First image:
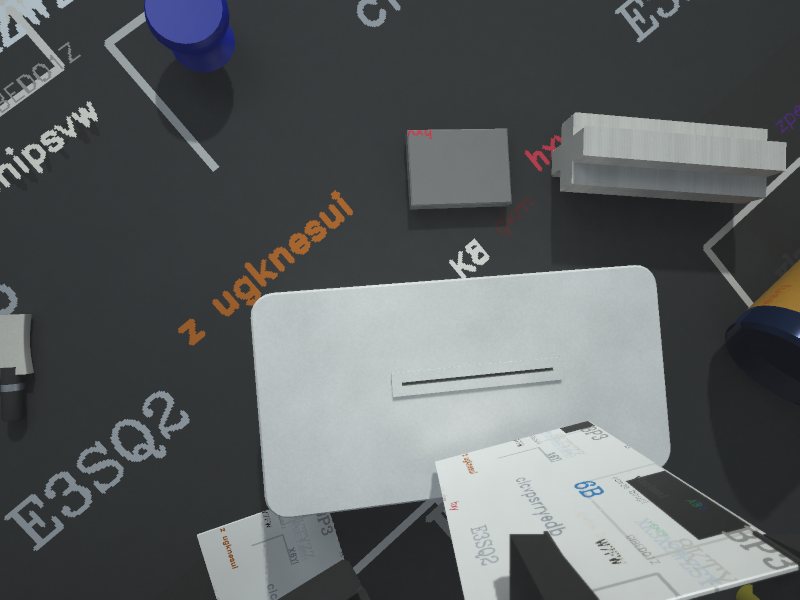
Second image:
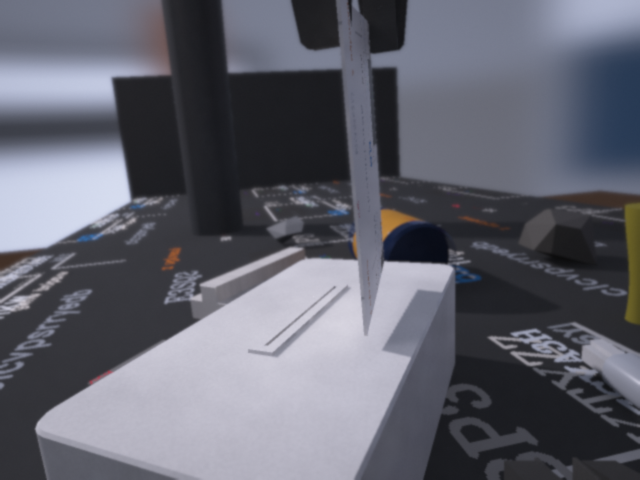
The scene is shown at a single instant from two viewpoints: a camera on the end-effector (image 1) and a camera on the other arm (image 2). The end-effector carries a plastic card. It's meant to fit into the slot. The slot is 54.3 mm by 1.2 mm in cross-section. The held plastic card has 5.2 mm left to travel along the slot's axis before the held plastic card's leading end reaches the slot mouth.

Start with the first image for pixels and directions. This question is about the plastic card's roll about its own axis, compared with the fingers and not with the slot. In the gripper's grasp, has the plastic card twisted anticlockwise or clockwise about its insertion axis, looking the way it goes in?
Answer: Anticlockwise

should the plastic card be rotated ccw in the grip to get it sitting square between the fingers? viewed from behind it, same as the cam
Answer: no

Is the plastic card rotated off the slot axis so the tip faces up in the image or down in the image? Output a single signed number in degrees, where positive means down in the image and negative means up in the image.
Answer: -1

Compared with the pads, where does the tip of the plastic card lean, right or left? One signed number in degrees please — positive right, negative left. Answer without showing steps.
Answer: 0

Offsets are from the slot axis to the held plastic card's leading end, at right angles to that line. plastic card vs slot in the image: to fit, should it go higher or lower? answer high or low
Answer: high

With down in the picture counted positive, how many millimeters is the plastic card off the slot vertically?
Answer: 22 mm

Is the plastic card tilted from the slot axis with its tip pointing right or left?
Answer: Right

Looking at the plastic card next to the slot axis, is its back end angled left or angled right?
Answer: Left

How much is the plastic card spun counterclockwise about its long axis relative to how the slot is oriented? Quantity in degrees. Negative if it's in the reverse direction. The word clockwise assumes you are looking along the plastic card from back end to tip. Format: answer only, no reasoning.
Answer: 10

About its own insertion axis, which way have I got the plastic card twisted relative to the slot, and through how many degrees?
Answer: Counterclockwise, through 10 degrees.
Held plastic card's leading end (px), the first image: (512, 442)
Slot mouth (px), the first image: (479, 376)
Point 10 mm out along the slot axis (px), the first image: (487, 381)
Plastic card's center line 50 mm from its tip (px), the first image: (563, 507)
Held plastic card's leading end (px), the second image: (375, 293)
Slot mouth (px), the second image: (306, 311)
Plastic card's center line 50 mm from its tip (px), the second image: (365, 142)
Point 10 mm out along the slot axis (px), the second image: (304, 283)
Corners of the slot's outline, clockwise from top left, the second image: (266, 343), (333, 287), (336, 287), (269, 344)
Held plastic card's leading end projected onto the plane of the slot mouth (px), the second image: (376, 308)
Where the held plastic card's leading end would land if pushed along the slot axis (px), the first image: (506, 438)

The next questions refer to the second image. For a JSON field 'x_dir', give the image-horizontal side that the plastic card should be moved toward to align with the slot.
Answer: left

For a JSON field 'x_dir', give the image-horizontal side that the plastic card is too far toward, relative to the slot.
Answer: right
